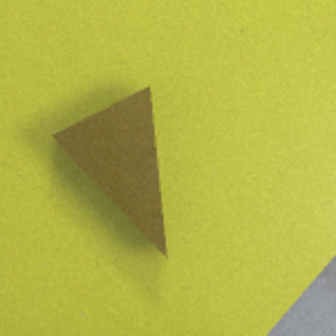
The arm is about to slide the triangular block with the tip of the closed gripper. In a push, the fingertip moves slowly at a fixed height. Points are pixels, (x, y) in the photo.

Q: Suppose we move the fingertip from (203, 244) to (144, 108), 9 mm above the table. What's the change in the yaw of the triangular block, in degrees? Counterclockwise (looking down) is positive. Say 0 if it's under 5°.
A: 11
